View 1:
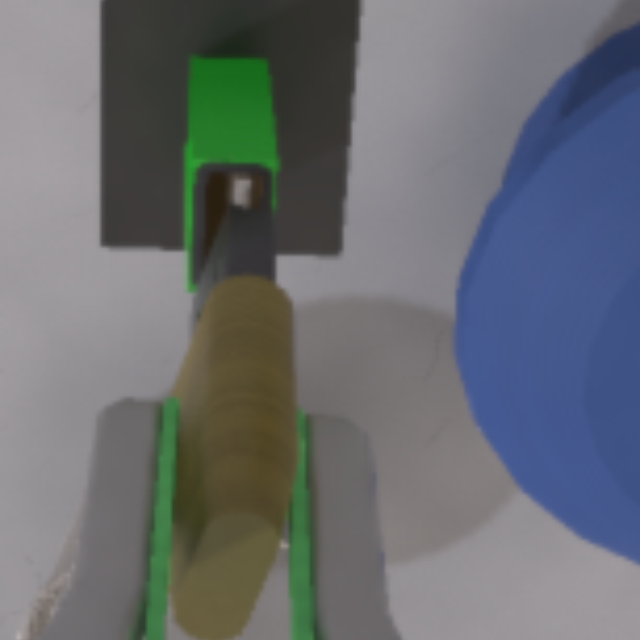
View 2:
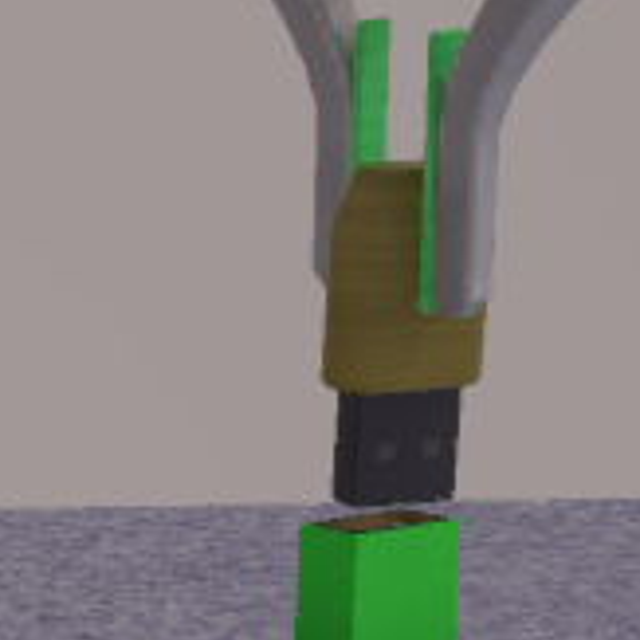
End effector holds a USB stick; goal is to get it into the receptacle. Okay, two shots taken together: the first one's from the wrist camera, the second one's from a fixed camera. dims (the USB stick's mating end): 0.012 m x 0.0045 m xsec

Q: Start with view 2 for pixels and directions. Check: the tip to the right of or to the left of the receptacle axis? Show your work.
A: Tip at (392, 500), receptacle at (380, 521)
Gap along the axis ≈ 2.0 mm
Pushed straight in, it lands at (391, 519)
Its miss has a component of 10.6 px to the right
Scale that way ≈ 10.03 px/mm
Offset = 10.6 / 10.03 = 1.1 mm
So: right

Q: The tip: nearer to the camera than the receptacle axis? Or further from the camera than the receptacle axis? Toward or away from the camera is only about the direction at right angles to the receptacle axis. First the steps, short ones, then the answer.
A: View 2: tip at (392, 500), receptacle at (380, 521)
View 1: tip at (233, 258), receptacle at (231, 228)
Let g be the gap along the axis, d the offset away from view 2's camera, and s the offset to the right in view 2
s ≈ 1.1 mm
In view 2 it looks 2.2 mm out along the axis: 0.98 g + 0.18 d = 2.2
In view 1 it looks 0.0 mm across the axis (right is positive): 0.6 d - 0.8 s = 0.0
Solving: g = 2.0 mm, d = 1.5 mm
So: further

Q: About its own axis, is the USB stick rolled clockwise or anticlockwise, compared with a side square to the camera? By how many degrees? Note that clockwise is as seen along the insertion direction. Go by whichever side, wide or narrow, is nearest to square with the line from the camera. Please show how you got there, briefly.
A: Across its tip, its midline runs from (341, 504) to (442, 495)
Square to the camera, that would run from (332, 496) to (452, 503)
So it's rolled about 34° anticlockwise
So: anticlockwise, 34 deg

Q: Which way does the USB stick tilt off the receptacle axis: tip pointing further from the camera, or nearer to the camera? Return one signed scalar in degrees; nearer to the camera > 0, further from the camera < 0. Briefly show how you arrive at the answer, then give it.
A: If it were straight, the USB stick would be seen about 80° from end-on
It's seen about 77° from end-on
Its rear end leans 80 - 77 = 3° nearer to the camera, so its tip points further from the camera
So: -3

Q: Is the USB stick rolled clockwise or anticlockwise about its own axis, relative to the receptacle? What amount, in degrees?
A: clockwise, 15 deg

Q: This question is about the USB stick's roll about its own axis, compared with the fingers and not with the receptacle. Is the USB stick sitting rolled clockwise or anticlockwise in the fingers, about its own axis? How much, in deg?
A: clockwise, 15 deg
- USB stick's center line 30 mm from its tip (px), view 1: (226, 531)
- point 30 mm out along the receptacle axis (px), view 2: (395, 223)
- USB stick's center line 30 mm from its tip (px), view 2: (413, 204)
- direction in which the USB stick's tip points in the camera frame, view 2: [-0.02, 0.96, 0.30]
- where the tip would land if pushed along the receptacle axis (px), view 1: (232, 244)
